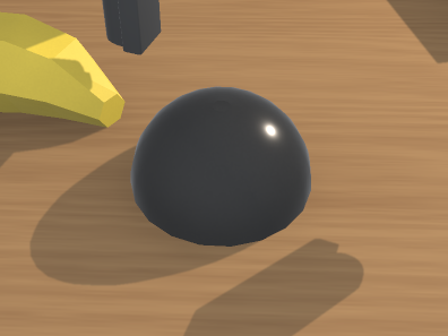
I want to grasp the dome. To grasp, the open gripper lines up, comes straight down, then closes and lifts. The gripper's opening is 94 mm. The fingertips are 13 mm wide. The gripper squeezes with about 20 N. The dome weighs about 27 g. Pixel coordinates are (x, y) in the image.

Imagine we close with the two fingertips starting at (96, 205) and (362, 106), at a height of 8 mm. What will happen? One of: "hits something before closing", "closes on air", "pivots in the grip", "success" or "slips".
success
